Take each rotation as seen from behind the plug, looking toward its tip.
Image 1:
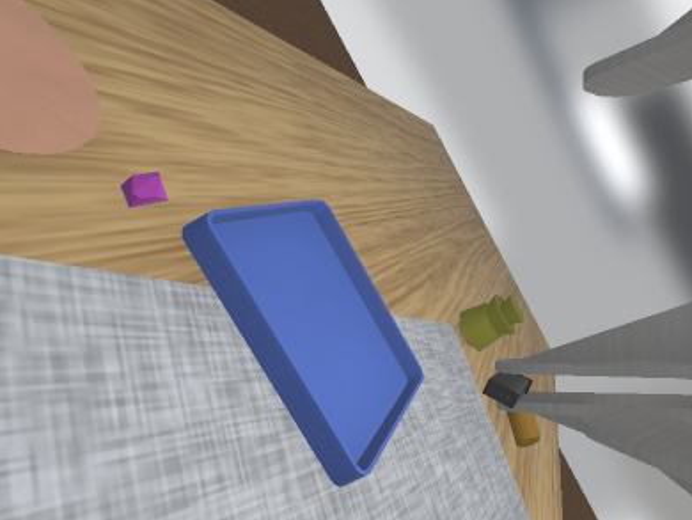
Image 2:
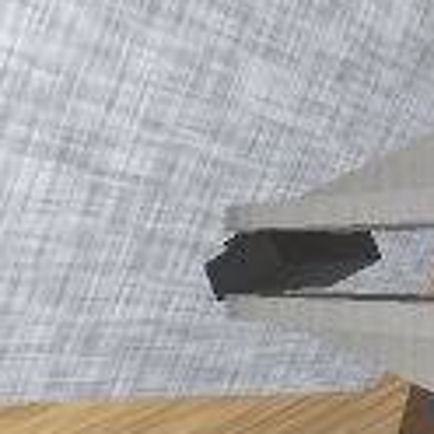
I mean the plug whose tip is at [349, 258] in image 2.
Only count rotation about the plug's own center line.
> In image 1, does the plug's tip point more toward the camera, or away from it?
Toward
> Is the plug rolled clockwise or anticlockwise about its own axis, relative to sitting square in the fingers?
Anticlockwise
